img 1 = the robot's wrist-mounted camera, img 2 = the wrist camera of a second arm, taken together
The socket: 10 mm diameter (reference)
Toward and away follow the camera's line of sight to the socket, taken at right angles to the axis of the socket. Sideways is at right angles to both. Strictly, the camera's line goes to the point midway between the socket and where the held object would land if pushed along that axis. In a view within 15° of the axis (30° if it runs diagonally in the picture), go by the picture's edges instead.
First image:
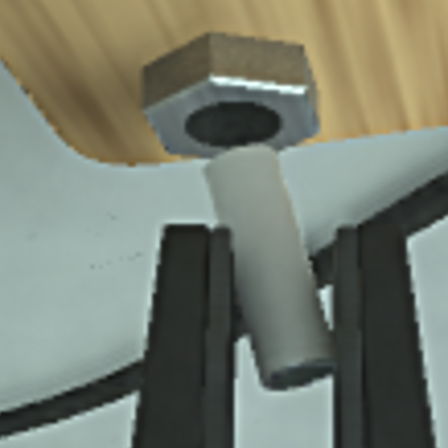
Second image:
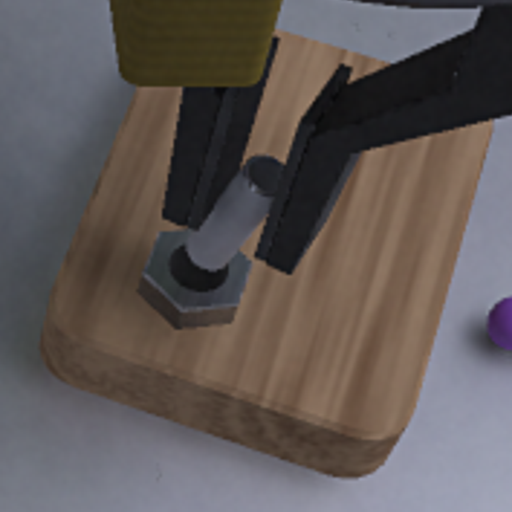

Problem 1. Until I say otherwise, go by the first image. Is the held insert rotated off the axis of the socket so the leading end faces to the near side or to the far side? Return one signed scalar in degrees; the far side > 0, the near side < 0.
0
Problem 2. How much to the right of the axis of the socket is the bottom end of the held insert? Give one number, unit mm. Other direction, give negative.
+0.5
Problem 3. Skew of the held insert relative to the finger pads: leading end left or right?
Left
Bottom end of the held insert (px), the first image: [240, 164]
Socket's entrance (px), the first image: [233, 125]
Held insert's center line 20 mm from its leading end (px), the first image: [293, 348]
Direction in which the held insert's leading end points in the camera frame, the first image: [-0.26, -0.89, 0.38]
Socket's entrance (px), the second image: [198, 267]
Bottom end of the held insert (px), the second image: [208, 249]
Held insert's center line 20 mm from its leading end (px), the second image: [259, 185]
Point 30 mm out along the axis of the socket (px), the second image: [239, 148]
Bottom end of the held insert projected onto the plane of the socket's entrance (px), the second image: [202, 266]
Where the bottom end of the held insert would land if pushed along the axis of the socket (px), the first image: [238, 123]
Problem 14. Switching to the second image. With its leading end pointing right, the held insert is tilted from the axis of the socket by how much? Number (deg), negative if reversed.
-12
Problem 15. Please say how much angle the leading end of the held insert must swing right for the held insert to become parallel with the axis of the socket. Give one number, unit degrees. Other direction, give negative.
+12
